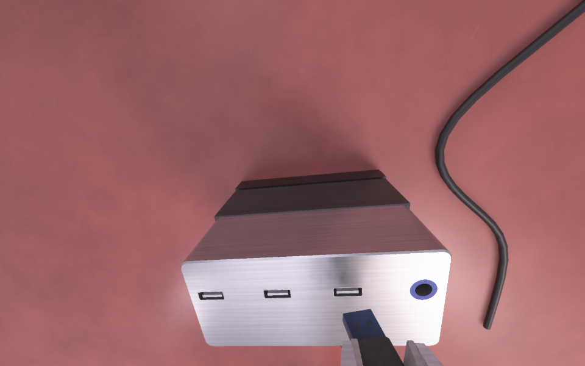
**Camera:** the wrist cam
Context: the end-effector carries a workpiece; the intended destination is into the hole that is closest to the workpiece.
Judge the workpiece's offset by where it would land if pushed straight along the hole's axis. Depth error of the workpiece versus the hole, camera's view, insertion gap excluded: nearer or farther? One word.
farther
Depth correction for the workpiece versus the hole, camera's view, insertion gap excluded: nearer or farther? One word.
nearer
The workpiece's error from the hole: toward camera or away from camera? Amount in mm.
Away from camera, 3 mm.
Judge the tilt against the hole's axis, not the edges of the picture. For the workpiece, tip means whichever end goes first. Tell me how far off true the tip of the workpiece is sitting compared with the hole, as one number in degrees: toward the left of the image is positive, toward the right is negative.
12°
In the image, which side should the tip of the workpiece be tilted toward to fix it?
Right
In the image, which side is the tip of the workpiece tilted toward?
Left
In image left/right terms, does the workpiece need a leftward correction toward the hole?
Yes
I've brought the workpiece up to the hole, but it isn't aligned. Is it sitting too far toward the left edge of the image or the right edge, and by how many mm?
The right edge, 2 mm
